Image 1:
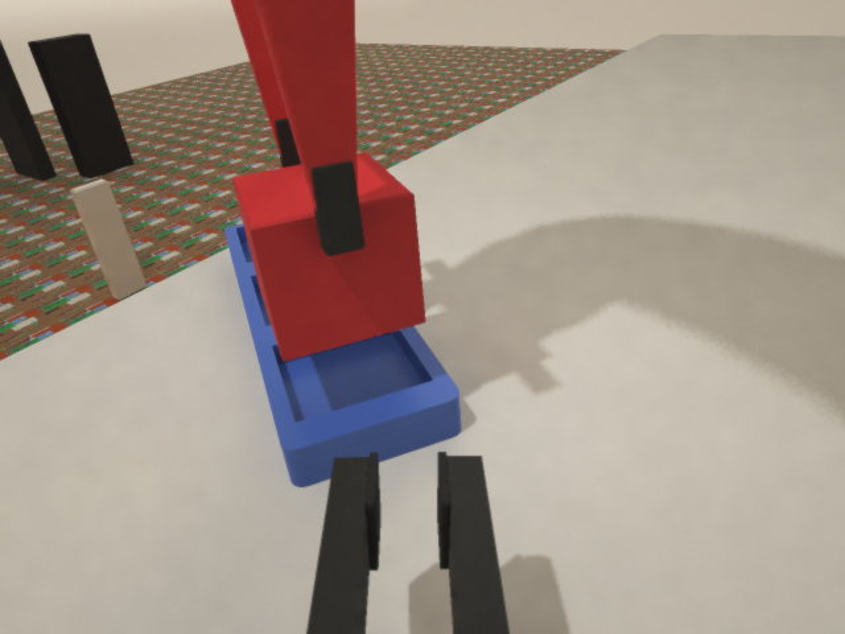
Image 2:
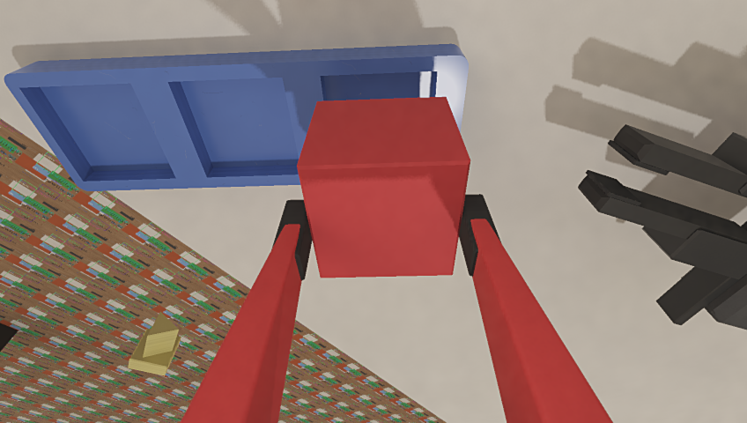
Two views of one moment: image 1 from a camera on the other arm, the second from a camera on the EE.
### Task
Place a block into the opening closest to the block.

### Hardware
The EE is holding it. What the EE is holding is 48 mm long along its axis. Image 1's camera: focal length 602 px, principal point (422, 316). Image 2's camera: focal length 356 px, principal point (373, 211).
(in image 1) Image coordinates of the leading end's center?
(338, 308)

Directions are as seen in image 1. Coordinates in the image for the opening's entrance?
(347, 362)

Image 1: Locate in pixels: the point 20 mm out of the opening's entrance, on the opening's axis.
(340, 319)

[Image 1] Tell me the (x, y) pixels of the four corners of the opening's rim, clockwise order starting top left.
(271, 345), (389, 314), (433, 380), (295, 422)

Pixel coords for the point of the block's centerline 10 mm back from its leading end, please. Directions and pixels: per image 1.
(334, 285)

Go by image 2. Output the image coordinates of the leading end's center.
(382, 154)

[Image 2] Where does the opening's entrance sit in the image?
(380, 127)

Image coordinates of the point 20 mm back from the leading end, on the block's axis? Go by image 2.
(383, 180)

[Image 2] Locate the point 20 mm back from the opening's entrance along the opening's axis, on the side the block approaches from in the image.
(380, 148)

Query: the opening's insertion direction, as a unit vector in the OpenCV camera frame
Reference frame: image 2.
[0.00, -0.64, 0.77]

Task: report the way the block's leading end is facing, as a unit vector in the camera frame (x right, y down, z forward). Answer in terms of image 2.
[0.01, -0.64, 0.77]

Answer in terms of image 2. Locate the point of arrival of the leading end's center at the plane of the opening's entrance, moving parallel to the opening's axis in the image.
(381, 127)

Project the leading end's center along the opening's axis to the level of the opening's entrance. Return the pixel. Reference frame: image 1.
(348, 363)

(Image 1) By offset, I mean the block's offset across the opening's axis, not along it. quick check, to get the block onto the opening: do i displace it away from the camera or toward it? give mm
away from the camera, 0.8 mm

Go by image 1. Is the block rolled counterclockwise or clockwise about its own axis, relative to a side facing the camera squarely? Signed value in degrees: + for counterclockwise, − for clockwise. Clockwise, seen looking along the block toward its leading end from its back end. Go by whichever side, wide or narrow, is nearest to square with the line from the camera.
9

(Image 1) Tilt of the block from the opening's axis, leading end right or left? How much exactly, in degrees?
0°

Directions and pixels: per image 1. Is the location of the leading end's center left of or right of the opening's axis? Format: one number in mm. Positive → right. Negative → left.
0.1

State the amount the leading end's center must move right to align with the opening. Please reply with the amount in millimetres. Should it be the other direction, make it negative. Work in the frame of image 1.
-0.1

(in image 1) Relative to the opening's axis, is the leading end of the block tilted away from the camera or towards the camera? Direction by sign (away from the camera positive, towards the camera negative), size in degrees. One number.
0

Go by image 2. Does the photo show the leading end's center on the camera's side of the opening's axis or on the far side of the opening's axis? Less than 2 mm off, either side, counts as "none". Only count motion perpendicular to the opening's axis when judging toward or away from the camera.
none
